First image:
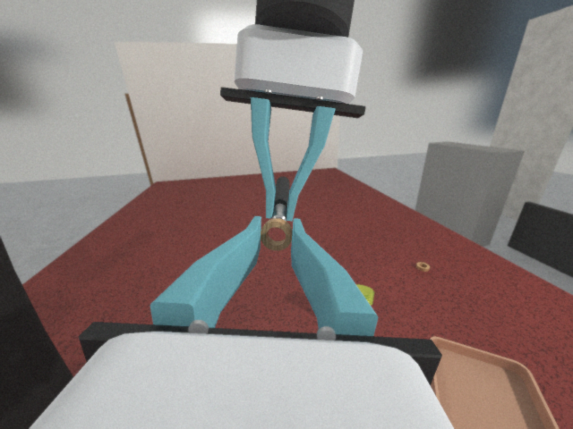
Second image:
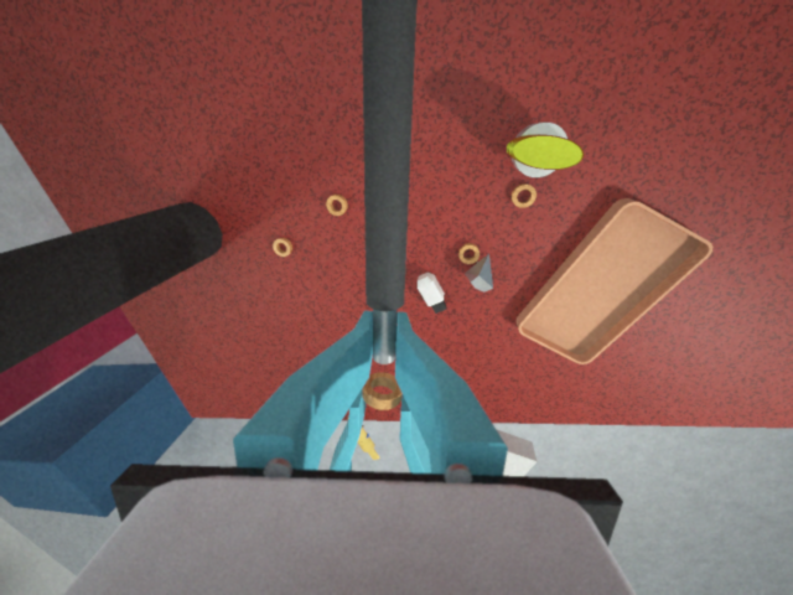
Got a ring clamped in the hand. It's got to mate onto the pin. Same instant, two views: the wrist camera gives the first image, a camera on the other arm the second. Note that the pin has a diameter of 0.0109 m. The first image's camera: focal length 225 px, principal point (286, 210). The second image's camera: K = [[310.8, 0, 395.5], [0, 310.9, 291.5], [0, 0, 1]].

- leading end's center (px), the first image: (277, 232)
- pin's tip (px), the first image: (278, 222)
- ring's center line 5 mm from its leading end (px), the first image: (276, 235)
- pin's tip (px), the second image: (384, 359)
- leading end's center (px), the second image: (383, 385)
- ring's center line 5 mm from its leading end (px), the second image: (382, 393)
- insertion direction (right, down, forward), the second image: [0.03, -0.91, -0.41]
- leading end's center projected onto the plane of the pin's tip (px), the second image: (383, 358)
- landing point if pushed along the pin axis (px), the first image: (278, 223)
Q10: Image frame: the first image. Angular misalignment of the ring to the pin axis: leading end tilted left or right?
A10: right
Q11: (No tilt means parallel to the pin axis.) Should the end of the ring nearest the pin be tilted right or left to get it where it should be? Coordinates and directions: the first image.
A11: left
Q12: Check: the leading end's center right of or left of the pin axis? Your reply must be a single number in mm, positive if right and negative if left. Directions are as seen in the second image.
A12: 0
